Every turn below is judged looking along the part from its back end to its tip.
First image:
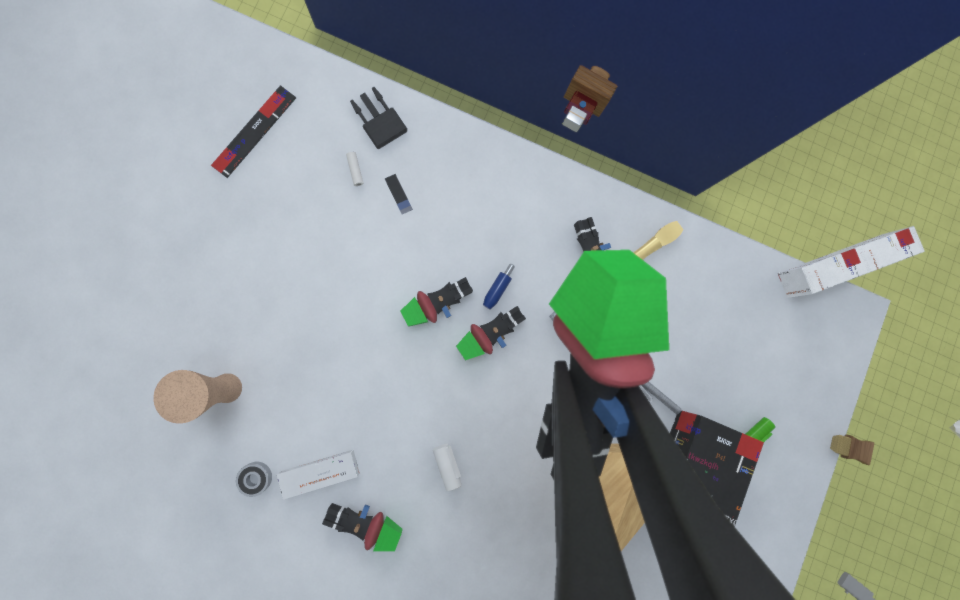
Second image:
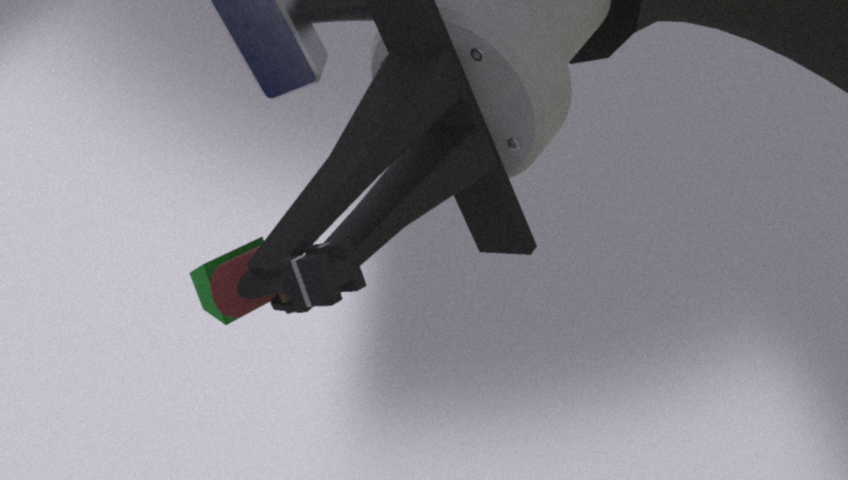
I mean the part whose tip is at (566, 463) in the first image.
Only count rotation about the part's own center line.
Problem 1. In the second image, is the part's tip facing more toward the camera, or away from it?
Toward

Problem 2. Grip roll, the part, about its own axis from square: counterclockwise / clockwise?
Counterclockwise
